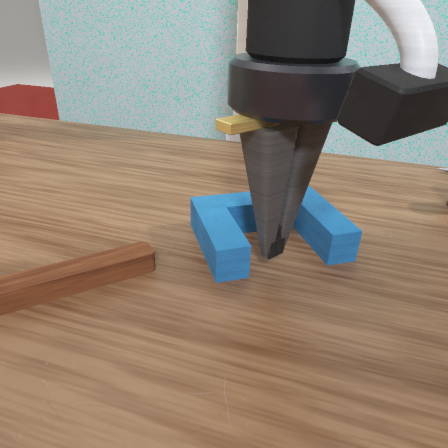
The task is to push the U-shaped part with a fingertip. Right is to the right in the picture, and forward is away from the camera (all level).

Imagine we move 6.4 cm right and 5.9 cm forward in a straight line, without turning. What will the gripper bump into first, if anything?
The U-shaped part
